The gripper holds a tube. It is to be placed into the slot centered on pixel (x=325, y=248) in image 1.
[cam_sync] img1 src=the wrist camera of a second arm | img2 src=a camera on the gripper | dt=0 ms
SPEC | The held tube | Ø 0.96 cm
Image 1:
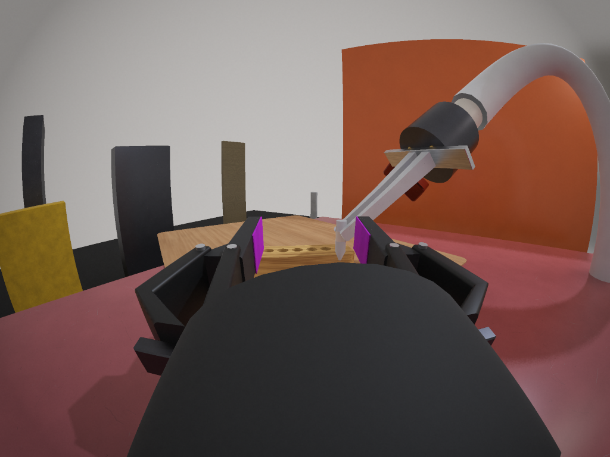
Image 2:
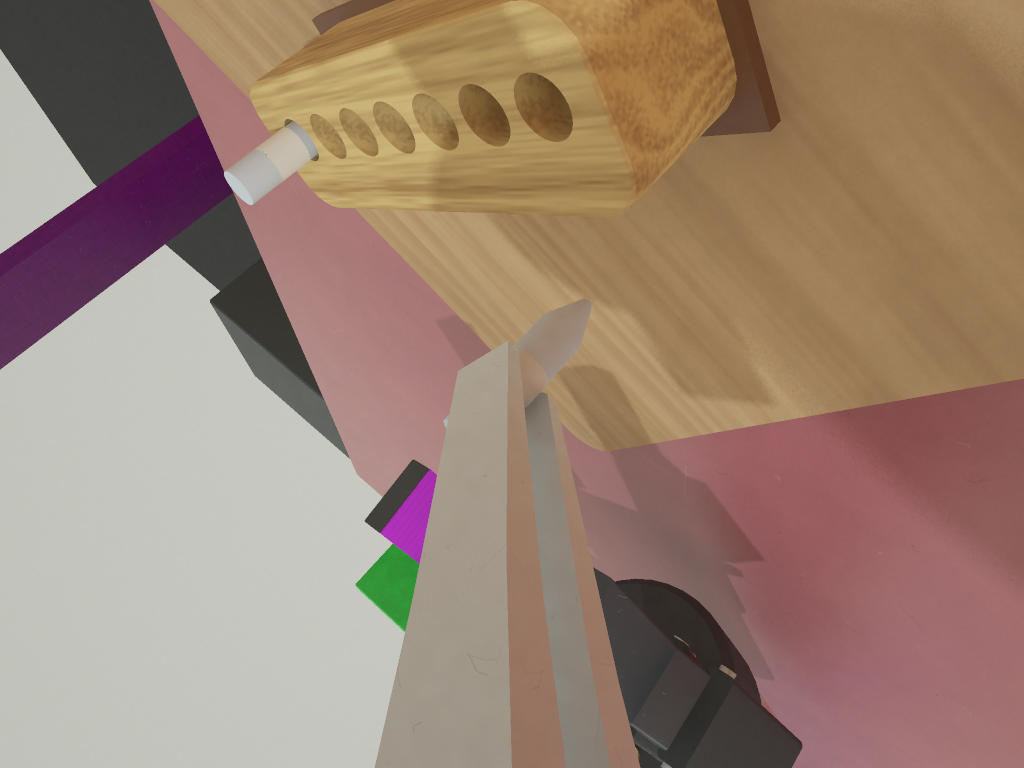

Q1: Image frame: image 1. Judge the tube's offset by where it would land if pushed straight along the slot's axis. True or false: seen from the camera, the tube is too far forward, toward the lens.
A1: True

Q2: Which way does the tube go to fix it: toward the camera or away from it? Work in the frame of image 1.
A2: Away from the camera, 37.6 mm.

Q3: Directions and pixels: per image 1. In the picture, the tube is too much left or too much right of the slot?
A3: Too much right

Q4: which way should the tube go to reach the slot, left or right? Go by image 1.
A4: left
